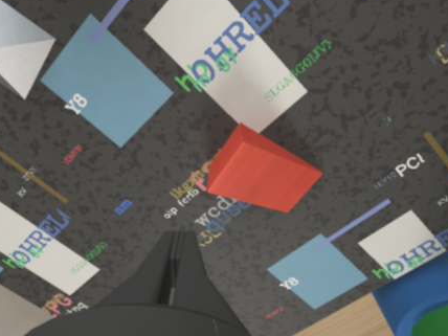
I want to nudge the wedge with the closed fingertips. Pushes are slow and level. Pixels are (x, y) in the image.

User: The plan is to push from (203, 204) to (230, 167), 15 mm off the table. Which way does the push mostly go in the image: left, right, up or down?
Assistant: up

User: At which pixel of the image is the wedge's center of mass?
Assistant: (255, 170)

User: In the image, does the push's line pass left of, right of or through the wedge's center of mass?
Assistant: Left of it

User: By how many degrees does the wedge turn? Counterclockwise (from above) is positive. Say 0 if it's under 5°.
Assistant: -28
